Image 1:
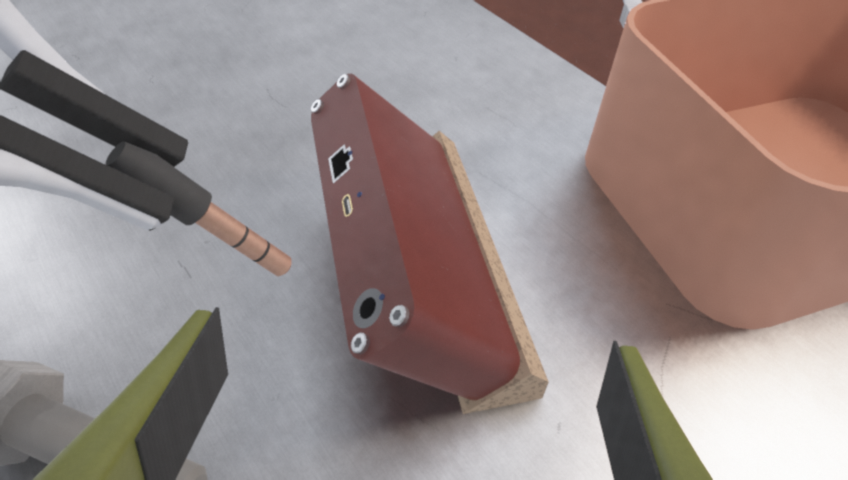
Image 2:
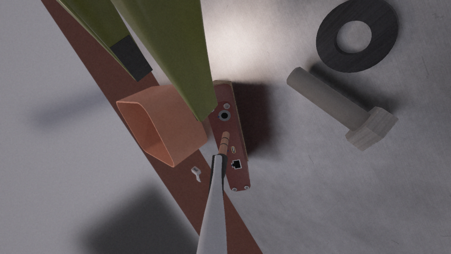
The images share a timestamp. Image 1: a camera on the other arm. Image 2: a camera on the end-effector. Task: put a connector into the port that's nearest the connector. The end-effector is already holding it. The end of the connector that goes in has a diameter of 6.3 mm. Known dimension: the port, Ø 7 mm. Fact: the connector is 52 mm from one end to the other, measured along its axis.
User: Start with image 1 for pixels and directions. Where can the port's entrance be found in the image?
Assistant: (367, 308)

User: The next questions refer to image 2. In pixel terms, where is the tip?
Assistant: (226, 133)

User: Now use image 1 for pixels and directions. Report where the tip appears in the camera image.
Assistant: (285, 267)

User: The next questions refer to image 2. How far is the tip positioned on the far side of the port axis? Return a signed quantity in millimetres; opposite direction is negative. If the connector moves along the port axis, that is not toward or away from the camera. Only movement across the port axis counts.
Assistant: +2.5

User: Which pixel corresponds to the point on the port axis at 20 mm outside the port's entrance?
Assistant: (224, 125)

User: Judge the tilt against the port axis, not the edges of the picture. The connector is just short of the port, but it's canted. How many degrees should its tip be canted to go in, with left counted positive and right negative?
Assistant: +7°

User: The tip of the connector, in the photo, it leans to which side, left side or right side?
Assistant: right

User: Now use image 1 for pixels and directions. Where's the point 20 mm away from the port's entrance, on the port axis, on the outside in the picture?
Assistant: (317, 285)

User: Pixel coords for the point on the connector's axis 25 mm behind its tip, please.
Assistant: (213, 219)

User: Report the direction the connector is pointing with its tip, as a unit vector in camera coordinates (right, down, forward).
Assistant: [0.55, 0.50, 0.67]

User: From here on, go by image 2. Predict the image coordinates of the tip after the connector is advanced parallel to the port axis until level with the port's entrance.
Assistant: (226, 117)

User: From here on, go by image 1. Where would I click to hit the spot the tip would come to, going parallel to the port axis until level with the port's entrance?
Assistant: (362, 302)

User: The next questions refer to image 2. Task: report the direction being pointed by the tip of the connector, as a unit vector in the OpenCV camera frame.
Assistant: [0.11, -0.56, 0.82]

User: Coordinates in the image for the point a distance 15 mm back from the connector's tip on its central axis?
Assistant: (224, 144)

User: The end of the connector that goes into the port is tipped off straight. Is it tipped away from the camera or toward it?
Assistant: toward

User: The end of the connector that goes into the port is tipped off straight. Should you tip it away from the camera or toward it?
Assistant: away

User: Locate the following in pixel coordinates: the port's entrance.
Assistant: (224, 115)
